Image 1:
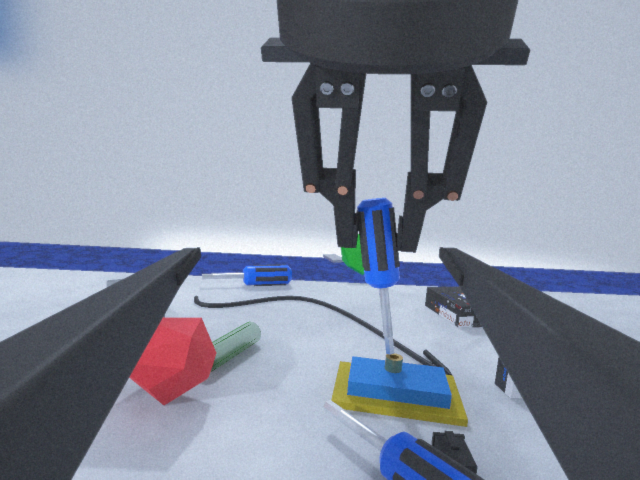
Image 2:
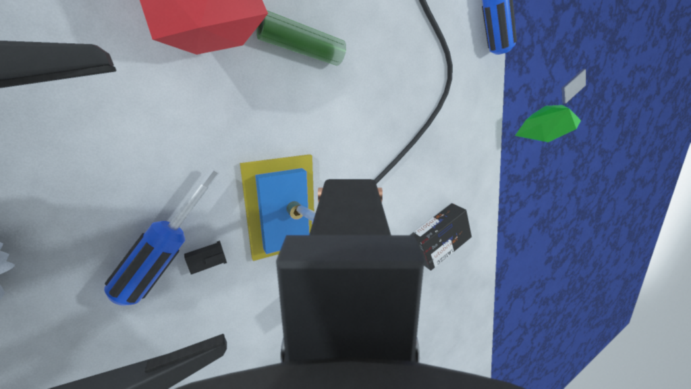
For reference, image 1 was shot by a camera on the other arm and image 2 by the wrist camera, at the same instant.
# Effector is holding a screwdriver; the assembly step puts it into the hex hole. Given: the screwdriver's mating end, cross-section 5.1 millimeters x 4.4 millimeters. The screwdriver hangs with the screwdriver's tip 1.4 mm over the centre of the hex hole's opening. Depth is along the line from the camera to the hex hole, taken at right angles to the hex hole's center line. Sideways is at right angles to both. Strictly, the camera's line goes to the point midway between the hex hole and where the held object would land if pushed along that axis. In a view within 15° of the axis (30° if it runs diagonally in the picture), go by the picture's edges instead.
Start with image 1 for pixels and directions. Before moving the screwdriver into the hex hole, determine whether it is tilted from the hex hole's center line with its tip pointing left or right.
Right
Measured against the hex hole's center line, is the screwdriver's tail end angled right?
No
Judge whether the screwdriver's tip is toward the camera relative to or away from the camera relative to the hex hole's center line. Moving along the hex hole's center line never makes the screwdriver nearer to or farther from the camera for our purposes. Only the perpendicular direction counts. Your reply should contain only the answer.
Away
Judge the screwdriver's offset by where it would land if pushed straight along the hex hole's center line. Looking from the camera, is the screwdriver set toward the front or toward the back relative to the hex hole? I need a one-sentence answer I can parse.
It is set toward the back.
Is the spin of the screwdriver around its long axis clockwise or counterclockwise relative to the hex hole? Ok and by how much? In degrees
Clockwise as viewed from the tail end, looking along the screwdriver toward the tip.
Can't tell exactly from this view: somewhere between 13° clockwise and 17° counterclockwise. A closer look or another angle would help.
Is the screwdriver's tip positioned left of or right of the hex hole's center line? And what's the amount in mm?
2.4 mm left
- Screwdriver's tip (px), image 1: (390, 352)
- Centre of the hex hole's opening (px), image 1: (394, 356)
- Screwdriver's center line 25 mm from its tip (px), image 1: (385, 308)
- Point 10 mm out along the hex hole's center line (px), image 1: (396, 339)
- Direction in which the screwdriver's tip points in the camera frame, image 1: [0.12, 0.98, 0.14]
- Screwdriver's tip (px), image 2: (300, 209)
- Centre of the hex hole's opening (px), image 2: (297, 212)
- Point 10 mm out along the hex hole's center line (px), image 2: (303, 218)
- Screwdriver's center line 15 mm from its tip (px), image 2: (309, 214)
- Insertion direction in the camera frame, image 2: [-0.49, -0.33, 0.81]
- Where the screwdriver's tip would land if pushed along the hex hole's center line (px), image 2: (299, 208)
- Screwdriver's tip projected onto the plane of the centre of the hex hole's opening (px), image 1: (390, 355)
